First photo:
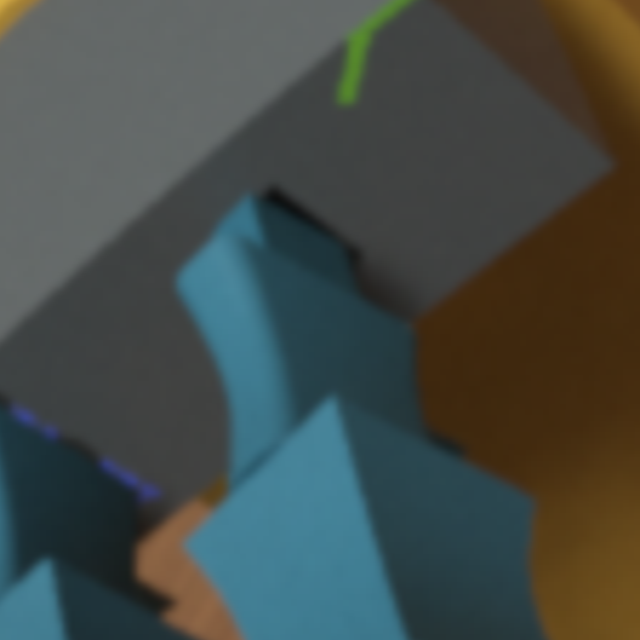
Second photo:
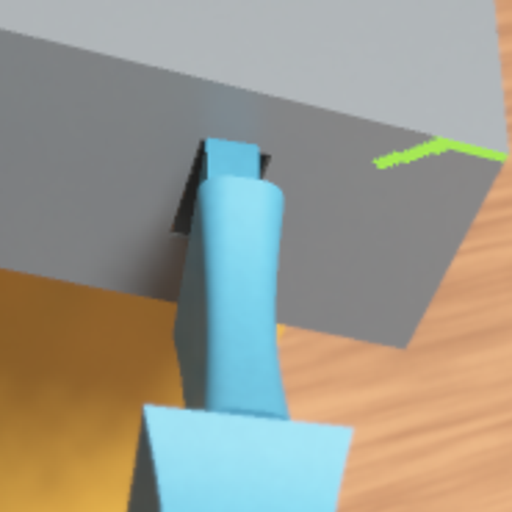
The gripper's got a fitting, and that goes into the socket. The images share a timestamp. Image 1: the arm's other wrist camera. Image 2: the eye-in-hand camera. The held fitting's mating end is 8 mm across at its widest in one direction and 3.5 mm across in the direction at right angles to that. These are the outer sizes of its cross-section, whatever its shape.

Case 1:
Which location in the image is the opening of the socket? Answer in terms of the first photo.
(294, 245)

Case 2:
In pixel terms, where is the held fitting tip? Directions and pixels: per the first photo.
(278, 235)

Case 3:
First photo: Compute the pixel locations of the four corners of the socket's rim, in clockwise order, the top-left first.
(221, 232), (273, 188), (365, 257), (314, 299)

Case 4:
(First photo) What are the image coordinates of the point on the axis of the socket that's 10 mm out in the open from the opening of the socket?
(324, 347)

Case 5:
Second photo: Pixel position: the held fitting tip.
(224, 182)

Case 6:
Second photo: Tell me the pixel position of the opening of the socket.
(218, 196)

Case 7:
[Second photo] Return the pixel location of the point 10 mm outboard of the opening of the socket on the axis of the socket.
(222, 312)

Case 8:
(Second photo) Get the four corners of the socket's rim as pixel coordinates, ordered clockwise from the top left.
(203, 142), (267, 157), (233, 247), (172, 234)

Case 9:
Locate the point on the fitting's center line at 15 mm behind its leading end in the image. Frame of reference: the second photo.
(228, 360)

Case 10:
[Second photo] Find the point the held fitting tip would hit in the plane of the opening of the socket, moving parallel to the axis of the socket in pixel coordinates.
(224, 180)

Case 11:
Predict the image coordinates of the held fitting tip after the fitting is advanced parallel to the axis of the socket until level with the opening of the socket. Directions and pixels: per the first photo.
(277, 233)

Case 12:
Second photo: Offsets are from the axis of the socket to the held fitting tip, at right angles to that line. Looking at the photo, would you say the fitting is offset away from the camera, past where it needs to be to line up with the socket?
No

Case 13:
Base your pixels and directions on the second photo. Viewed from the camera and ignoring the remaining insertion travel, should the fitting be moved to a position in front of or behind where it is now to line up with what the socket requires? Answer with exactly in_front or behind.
behind

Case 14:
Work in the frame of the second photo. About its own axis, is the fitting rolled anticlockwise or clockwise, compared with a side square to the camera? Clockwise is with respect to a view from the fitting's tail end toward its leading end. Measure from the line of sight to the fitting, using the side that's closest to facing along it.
clockwise

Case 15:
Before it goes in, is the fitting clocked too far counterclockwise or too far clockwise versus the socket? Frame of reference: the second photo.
counterclockwise

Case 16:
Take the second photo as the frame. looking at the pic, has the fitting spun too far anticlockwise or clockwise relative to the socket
anticlockwise

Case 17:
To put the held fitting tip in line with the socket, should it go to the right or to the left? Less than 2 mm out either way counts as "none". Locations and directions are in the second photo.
none

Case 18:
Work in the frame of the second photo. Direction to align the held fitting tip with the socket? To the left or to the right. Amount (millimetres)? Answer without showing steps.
0 mm

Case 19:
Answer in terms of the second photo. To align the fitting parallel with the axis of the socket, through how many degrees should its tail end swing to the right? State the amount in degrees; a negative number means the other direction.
0.3

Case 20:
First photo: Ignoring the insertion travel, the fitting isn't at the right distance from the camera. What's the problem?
It's too close to the camera.
